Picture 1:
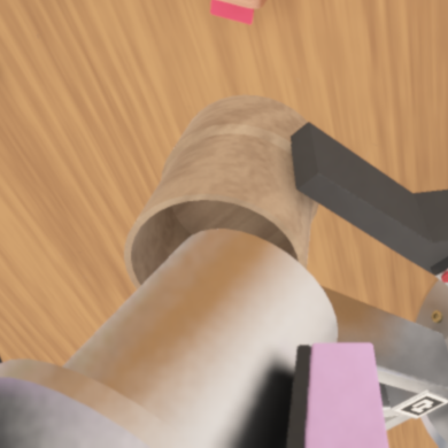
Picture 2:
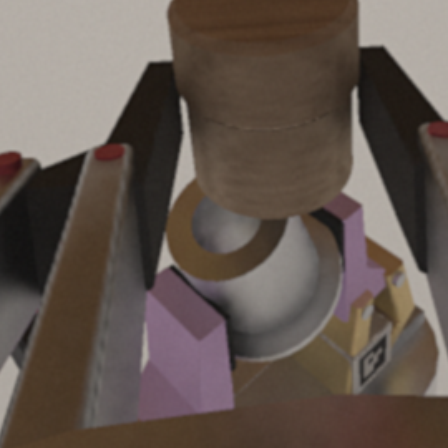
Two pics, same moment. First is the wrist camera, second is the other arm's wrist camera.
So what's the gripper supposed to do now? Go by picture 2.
Tilt the held insert's back end 15° to the left and 13° toward the viewer, pivoting on its leading end. Shift the held insert 12 mm to the right and 2 mm away from the viewer. Then push it straight in.
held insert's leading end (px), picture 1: (251, 304)
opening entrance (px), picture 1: (215, 267)
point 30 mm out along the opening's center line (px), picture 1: (160, 432)
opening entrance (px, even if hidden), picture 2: (273, 160)
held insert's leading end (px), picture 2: (226, 217)
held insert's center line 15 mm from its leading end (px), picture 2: (246, 249)
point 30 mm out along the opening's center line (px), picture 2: (279, 257)
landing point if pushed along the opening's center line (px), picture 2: (221, 170)
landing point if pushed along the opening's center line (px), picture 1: (265, 243)
